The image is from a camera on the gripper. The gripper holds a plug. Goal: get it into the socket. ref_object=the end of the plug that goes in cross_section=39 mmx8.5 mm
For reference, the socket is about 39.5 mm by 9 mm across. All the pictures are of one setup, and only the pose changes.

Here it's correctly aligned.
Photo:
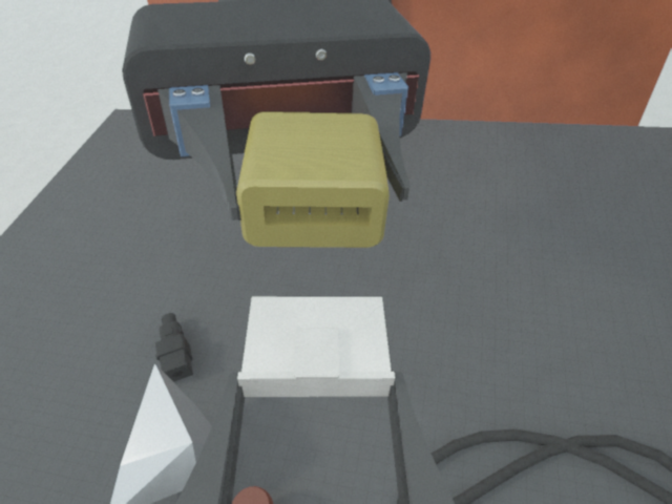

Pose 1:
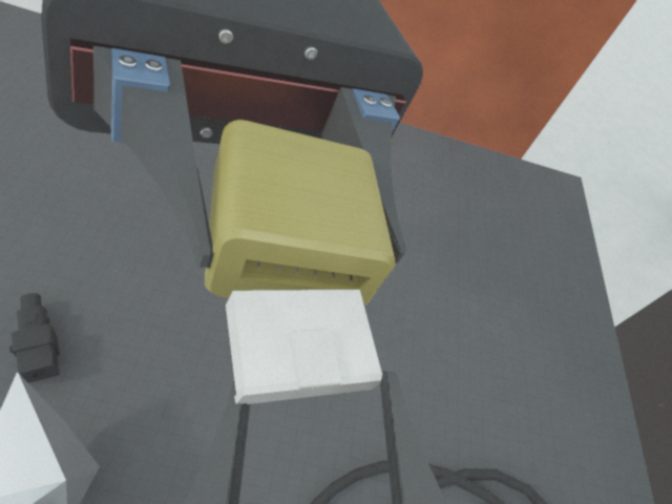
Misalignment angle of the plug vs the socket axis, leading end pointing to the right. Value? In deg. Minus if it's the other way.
-7
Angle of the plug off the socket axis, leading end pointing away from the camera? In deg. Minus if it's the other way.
-10
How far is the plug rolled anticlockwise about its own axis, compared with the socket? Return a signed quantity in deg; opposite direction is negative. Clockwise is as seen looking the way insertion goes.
-1
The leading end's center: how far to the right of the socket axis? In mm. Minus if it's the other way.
-3.9
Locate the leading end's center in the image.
(295, 296)
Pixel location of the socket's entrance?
(307, 277)
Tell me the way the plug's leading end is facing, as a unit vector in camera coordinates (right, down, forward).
[-0.22, -0.86, 0.46]
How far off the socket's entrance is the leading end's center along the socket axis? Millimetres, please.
7.8 mm

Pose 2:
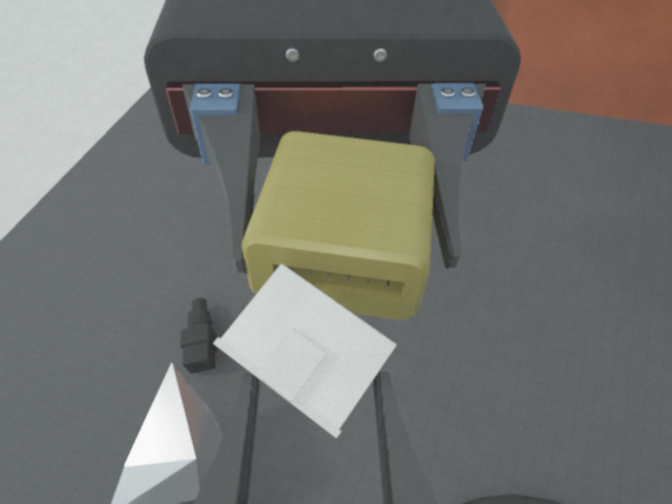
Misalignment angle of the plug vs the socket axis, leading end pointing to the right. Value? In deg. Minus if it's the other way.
25
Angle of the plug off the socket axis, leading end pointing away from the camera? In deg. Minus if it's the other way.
-21
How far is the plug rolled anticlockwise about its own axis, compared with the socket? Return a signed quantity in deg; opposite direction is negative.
-7
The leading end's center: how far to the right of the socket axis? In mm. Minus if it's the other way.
1.2
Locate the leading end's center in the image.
(337, 306)
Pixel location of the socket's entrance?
(337, 282)
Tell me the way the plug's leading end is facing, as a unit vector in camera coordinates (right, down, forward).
[0.59, -0.77, 0.27]
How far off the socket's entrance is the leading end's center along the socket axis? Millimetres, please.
10.3 mm
